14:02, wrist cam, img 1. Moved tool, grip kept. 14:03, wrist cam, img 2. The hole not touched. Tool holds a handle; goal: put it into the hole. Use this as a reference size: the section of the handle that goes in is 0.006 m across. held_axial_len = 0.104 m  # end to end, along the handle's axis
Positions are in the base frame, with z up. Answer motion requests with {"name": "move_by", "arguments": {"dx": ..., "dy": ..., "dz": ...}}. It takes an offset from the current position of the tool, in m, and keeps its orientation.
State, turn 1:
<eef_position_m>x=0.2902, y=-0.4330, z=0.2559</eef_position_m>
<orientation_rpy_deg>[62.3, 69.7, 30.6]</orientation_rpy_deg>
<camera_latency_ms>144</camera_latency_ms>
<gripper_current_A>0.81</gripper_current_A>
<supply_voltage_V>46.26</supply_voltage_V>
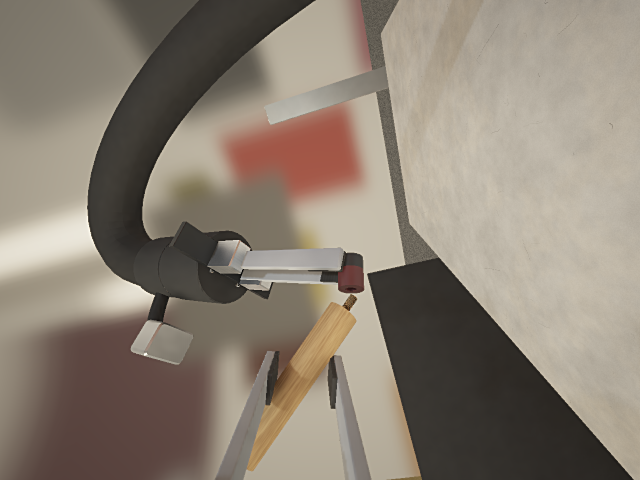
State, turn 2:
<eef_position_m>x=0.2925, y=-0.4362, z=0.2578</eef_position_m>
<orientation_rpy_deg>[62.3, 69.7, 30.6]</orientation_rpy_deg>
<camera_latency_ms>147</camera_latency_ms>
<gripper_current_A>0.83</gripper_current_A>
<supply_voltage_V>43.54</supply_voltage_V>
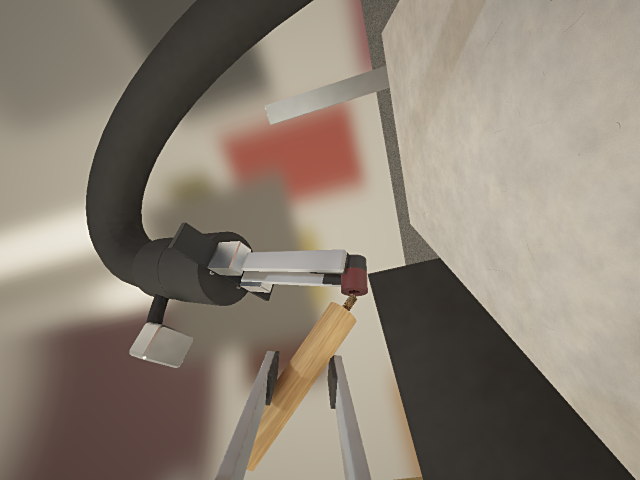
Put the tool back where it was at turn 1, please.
{"name": "move_by", "arguments": {"dx": -0.0023, "dy": 0.0032, "dz": -0.0019}}

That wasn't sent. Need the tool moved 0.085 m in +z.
{"name": "move_by", "arguments": {"dx": 0.0000, "dy": 0.0000, "dz": 0.0850}}
